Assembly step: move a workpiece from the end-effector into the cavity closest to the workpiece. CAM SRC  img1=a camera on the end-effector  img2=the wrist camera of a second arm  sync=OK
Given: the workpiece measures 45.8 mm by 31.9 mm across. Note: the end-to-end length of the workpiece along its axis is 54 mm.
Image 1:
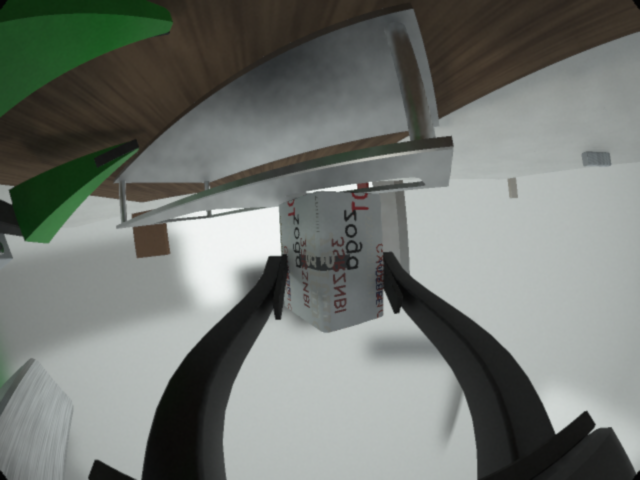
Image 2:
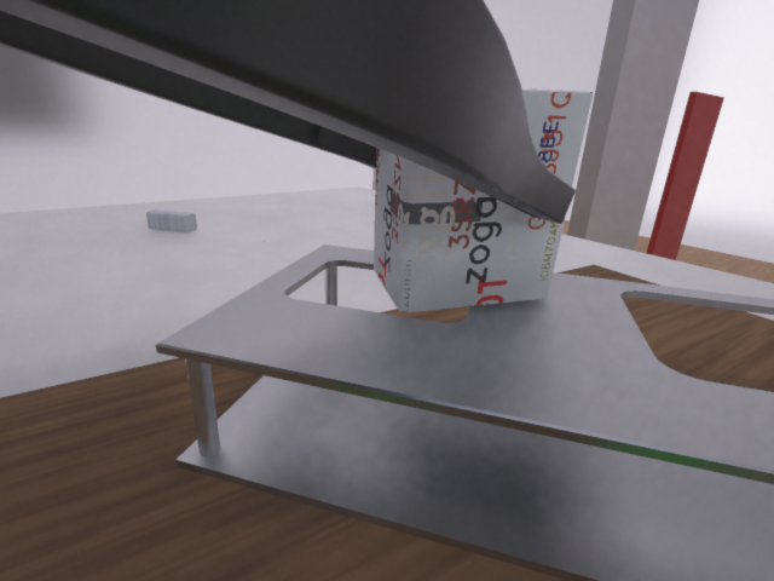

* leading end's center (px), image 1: [324, 199]
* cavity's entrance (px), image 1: [359, 189]
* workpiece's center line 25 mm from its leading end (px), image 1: [327, 252]
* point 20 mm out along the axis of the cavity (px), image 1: [364, 237]
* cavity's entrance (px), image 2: [385, 286]
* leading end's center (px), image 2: [456, 281]
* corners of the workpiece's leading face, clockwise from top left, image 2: [371, 267], [498, 258], [551, 298], [399, 314]
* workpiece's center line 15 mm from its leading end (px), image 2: [461, 235]
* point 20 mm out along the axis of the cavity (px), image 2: [388, 221]
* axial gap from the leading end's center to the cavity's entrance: 1.7 mm
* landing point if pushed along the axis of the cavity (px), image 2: [455, 287]
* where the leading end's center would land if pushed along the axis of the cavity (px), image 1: [324, 195]

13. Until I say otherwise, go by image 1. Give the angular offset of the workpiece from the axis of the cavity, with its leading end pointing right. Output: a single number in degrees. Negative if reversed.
3

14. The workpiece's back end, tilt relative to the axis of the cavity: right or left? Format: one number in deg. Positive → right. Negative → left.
-3

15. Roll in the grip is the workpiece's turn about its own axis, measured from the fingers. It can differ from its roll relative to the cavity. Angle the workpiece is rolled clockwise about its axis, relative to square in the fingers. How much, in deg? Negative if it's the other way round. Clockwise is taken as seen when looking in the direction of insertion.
27

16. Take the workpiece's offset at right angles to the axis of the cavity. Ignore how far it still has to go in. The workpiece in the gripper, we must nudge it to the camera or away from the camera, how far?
To the camera, 15.1 mm.

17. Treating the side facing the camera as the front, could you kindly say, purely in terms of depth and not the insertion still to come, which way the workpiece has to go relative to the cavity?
Toward the front

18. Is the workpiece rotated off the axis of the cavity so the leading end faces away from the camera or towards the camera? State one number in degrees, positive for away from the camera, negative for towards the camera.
4

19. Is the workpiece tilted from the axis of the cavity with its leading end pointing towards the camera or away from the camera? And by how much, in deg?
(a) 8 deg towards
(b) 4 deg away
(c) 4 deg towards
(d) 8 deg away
b

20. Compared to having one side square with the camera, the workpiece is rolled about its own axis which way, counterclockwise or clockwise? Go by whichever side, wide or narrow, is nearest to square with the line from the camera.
clockwise

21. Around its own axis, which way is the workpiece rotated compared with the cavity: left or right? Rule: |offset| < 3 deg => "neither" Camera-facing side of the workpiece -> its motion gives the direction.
left

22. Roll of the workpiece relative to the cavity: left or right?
left

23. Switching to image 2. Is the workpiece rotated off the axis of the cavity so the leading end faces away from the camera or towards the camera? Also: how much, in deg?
4 deg away

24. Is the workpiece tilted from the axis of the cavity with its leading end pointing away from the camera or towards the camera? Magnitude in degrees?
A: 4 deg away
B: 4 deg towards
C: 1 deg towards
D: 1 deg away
A
